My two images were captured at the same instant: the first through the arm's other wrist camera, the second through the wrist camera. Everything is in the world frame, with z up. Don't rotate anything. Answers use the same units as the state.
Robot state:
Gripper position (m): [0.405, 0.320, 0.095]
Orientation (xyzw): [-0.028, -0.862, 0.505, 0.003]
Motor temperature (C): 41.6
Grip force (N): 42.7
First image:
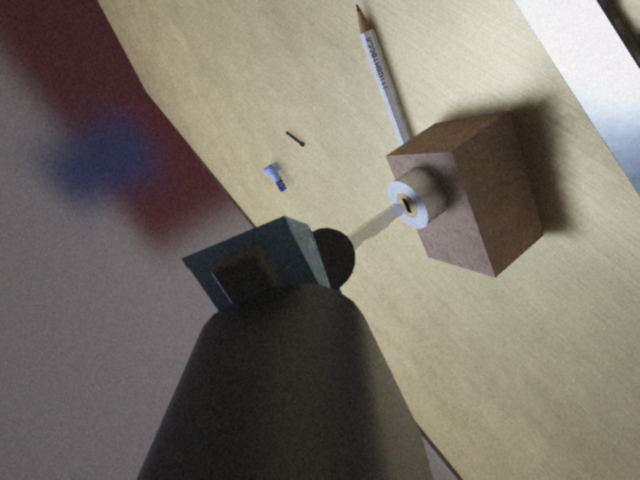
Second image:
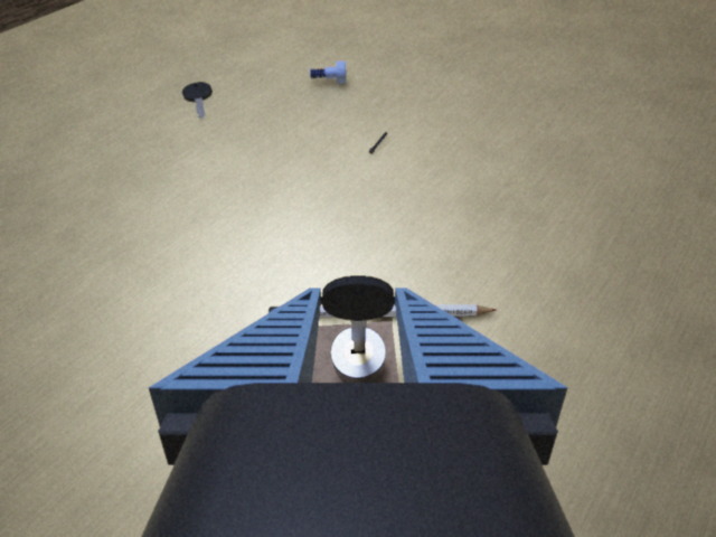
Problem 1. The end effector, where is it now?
[0.405, 0.320, 0.095]
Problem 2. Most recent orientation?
[-0.028, -0.862, 0.505, 0.003]
